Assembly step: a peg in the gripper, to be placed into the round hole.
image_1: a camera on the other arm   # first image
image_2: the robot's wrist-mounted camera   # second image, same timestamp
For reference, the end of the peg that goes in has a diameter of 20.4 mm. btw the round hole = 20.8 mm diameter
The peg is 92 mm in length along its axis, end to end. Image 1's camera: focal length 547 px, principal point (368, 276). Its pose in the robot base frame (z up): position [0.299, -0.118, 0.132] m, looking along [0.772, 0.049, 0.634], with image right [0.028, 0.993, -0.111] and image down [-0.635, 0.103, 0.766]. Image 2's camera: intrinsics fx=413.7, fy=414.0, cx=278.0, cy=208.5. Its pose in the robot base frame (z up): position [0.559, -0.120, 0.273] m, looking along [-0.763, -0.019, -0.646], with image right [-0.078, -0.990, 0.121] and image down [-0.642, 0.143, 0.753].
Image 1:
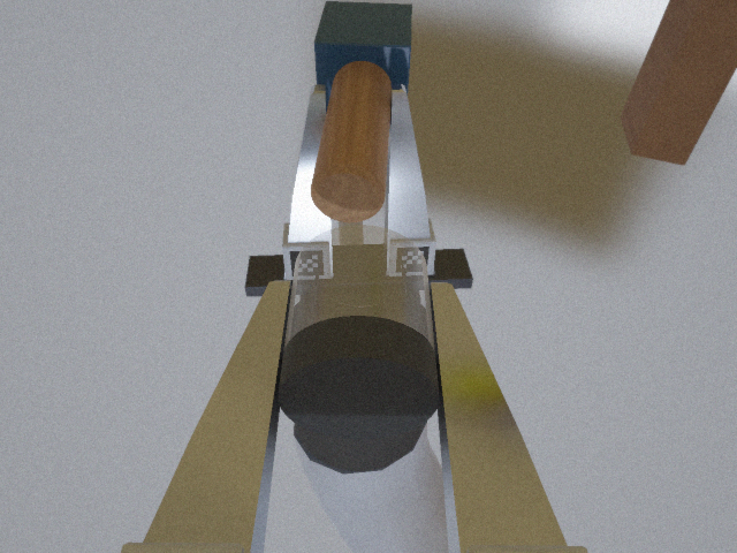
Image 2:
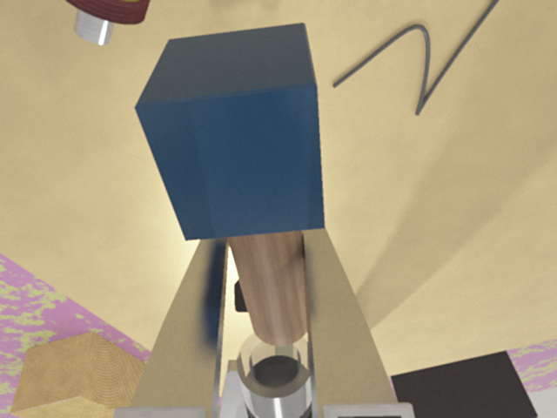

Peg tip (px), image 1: (346, 198)
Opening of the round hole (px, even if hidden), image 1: (361, 273)
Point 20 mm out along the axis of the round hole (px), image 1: (362, 216)
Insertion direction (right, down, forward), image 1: [0.00, 0.74, -0.68]
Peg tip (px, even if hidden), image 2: (281, 321)
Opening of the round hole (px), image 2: (274, 359)
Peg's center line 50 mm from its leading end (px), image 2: (261, 215)
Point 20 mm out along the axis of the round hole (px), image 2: (271, 331)
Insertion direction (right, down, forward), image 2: [0.06, 0.74, 0.67]
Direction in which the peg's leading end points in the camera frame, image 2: [0.11, 0.74, 0.66]
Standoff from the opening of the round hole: 29.4 mm
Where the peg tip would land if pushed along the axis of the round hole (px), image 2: (285, 364)
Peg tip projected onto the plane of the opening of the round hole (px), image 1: (343, 279)

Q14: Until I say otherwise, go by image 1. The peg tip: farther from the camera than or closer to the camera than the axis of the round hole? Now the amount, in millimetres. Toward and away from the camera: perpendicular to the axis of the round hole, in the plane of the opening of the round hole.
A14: Farther, 2.3 mm

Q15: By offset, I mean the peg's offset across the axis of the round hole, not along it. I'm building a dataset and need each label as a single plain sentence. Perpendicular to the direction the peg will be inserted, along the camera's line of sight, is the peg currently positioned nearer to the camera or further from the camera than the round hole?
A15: It is positioned further from the camera.

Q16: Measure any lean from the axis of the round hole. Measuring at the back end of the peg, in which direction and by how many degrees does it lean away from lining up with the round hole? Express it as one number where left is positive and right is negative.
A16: -3°

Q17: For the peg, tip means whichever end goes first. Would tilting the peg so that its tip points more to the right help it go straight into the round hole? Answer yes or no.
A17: yes

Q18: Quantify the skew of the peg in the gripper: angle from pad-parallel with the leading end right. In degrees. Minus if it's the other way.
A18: -7
